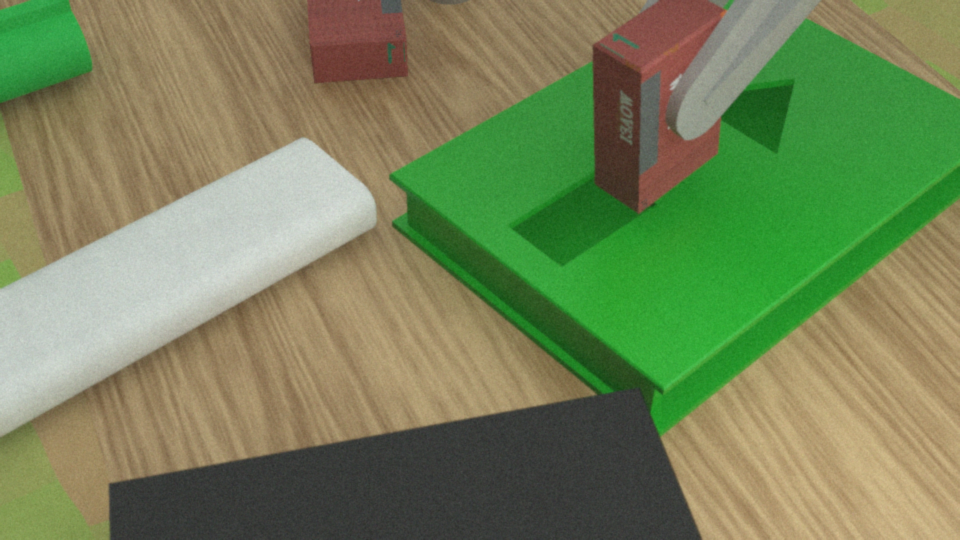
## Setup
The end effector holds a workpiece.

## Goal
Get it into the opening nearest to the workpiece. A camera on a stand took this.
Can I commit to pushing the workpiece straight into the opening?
Not yet. Swing the workpiece's top 4.5° to the right and 4.0° further from the camera, pivoting on its tip. Move the workpiece 15 mm to the left and 10 mm nearer to the camera. Then slide it straight in.
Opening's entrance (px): (582, 214)
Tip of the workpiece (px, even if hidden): (656, 170)
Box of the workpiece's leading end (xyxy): [598, 131, 713, 212]
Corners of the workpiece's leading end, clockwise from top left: (598, 186), (673, 131), (713, 155), (638, 212)
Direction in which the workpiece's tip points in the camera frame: [0.08, 0.66, 0.75]
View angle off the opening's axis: 47.3°
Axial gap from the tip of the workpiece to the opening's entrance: 6 mm
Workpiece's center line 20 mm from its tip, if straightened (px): (667, 97)
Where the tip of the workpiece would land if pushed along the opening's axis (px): (653, 192)
